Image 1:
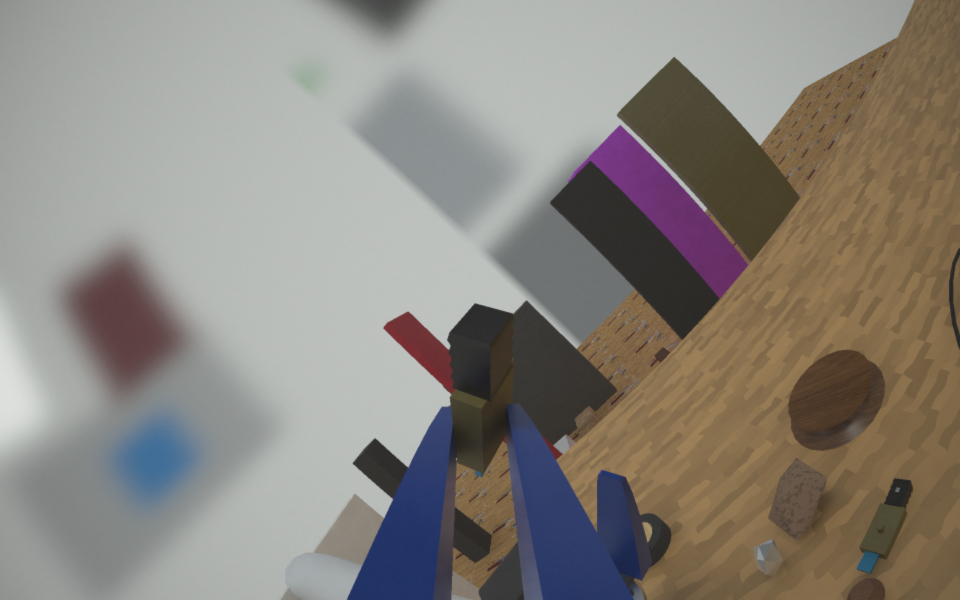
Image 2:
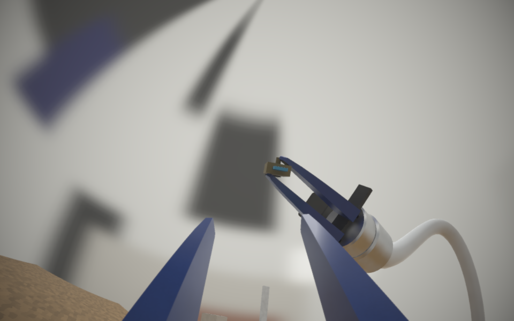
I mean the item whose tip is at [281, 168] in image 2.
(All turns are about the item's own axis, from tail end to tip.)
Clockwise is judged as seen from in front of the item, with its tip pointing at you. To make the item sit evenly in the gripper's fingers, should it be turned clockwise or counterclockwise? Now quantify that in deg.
clockwise, 28.1 degrees
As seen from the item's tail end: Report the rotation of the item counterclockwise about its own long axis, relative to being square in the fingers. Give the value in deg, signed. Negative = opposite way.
-28.1
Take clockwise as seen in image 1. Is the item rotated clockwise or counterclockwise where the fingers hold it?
clockwise
